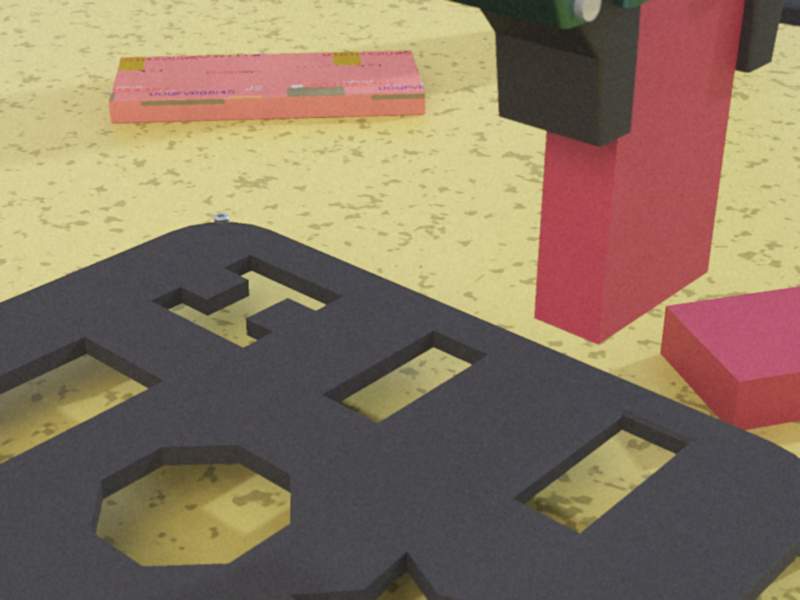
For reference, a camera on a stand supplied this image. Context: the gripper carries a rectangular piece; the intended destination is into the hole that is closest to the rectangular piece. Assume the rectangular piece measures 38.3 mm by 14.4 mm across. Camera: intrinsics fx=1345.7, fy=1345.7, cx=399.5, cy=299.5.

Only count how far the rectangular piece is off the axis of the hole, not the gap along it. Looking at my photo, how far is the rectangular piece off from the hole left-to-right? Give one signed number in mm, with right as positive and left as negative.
+0.7 mm
